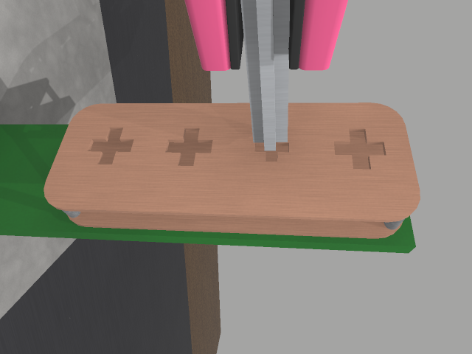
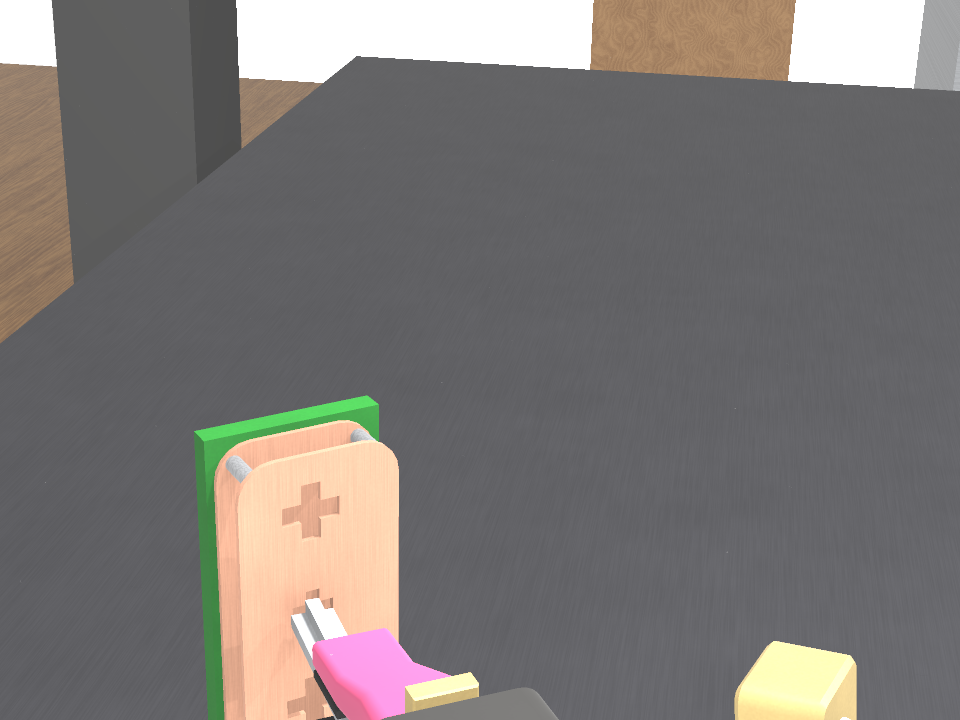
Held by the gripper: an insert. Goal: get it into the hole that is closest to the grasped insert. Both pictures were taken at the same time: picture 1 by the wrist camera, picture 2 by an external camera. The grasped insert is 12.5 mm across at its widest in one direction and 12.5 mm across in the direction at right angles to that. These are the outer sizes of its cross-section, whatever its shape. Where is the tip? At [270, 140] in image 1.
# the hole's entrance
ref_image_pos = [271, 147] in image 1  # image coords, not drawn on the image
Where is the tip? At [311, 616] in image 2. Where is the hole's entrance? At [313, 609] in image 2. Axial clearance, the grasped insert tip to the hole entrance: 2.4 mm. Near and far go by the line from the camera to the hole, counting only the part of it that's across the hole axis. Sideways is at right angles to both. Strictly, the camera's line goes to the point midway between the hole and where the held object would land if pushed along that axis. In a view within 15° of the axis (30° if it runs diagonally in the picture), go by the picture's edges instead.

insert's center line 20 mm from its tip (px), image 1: [268, 95]
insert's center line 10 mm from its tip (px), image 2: [320, 634]
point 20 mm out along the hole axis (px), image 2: [343, 642]
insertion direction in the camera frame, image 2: [-0.51, -0.34, 0.79]
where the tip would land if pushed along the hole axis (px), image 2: [308, 612]
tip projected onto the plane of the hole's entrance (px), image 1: [270, 143]
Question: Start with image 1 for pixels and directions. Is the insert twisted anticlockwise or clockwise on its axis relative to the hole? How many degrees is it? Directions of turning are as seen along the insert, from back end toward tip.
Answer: 0°
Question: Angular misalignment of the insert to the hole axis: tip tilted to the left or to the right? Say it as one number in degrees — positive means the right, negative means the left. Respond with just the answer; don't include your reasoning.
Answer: 2
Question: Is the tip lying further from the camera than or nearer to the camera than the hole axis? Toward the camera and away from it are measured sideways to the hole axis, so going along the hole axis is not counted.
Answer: further
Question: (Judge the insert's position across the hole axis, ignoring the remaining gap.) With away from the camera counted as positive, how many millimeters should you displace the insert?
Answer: -2 mm
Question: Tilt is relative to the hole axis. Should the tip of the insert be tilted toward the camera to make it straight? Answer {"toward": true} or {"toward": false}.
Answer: {"toward": false}
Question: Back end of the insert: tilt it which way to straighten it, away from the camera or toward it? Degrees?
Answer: Toward the camera, 10°
